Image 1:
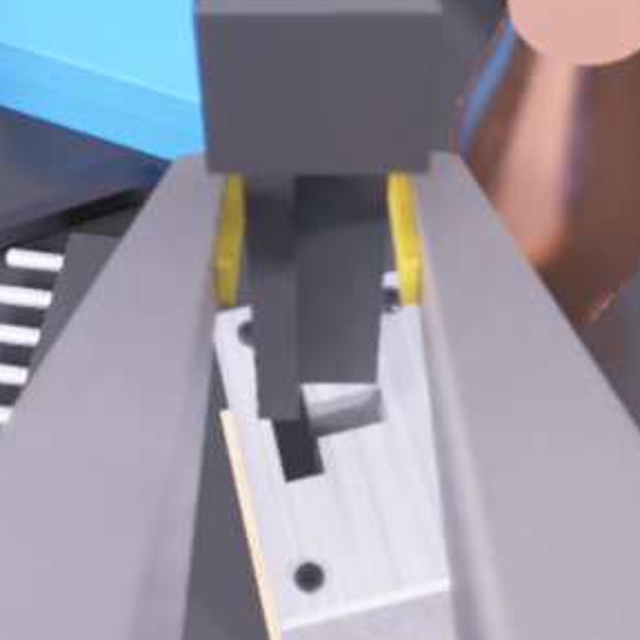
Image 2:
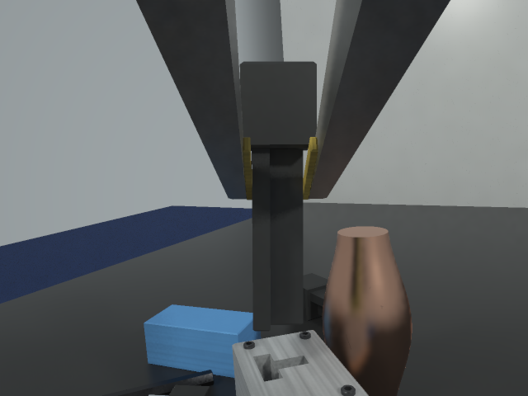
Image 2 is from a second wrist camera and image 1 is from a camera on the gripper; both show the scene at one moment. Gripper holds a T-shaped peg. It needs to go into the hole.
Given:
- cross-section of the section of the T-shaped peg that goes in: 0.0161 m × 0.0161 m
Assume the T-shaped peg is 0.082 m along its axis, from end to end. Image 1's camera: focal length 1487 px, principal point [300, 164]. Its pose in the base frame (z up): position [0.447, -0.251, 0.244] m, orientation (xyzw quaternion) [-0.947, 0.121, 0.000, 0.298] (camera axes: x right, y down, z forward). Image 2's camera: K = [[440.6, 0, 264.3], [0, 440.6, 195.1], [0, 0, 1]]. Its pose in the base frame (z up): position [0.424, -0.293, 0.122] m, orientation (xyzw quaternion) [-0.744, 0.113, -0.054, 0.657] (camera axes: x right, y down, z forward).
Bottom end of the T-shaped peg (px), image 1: [317, 370]
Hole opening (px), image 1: [328, 417]
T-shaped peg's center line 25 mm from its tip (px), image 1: [317, 266]
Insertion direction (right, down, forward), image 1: [0.07, 0.56, 0.82]
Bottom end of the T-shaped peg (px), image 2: [277, 322]
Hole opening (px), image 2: [282, 363]
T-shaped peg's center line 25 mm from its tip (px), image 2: [277, 247]
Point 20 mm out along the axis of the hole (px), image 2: [278, 306]
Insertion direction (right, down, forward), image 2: [0.07, 0.99, 0.13]
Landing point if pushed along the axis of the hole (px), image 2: [280, 363]
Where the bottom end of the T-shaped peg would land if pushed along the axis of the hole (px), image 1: [324, 414]
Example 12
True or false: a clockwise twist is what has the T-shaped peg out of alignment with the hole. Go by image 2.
True
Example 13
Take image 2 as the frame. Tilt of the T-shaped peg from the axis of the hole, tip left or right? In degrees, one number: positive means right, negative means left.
-3.6
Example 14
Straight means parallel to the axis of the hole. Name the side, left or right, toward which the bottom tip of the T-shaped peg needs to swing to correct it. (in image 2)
right
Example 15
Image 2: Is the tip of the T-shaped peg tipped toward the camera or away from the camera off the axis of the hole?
Toward
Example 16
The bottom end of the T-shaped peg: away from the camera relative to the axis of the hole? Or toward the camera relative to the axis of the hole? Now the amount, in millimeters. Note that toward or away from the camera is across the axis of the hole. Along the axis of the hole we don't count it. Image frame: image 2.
0 mm
